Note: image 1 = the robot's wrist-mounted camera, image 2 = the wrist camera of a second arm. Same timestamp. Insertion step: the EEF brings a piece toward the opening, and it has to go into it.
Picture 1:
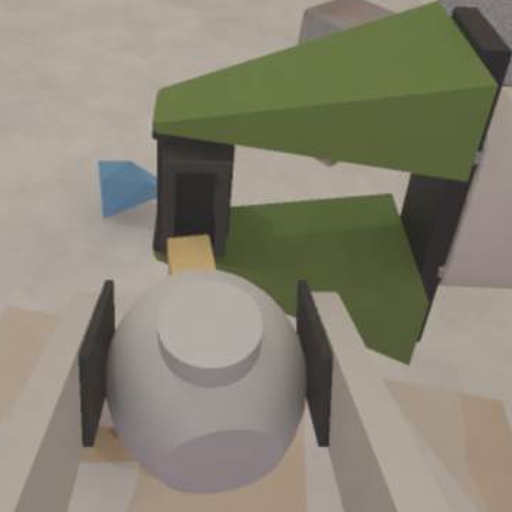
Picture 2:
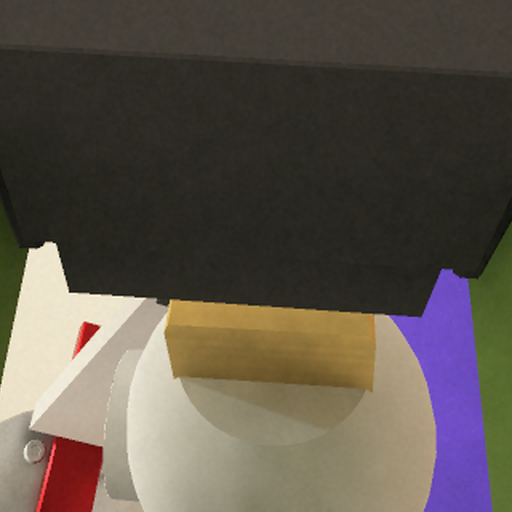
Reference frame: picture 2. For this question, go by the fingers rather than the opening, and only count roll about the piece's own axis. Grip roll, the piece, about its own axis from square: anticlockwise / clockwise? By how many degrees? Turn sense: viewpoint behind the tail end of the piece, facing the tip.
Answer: 1° clockwise

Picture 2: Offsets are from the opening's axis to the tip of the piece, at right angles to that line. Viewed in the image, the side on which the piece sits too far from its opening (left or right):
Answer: Right

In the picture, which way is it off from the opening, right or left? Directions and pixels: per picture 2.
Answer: right

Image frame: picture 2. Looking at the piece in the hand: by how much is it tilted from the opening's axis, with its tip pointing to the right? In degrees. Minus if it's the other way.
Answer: -6

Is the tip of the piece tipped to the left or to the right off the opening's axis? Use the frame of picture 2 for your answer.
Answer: left

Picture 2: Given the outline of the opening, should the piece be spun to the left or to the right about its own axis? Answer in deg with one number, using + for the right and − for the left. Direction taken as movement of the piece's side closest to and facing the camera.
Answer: 2

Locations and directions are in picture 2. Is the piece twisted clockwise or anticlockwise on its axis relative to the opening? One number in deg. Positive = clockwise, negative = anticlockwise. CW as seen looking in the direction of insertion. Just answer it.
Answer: -2

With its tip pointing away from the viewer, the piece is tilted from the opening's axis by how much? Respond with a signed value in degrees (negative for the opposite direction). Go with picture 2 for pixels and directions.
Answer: 7

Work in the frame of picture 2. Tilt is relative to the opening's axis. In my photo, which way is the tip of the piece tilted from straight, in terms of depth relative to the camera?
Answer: Away from the camera

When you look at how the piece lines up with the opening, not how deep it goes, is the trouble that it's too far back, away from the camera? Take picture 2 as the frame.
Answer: Yes
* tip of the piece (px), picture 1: [187, 269]
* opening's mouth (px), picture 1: [195, 212]
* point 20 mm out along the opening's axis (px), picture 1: [196, 273]
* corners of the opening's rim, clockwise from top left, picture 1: [175, 172], [218, 172], [213, 249], [173, 248]
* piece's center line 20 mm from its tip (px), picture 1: [201, 348]
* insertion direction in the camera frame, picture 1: [-0.03, -0.57, 0.82]
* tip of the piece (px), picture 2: [269, 294]
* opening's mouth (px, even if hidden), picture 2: [247, 223]
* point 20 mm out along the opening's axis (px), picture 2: [241, 326]
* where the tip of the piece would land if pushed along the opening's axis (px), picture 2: [279, 208]
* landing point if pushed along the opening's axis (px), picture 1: [187, 221]

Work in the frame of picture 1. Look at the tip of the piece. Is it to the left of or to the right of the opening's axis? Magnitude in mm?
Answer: 1.9 mm left

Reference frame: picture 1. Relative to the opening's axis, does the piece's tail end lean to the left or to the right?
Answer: right

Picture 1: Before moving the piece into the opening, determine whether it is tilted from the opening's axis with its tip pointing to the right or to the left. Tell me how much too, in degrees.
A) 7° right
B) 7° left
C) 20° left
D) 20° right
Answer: B
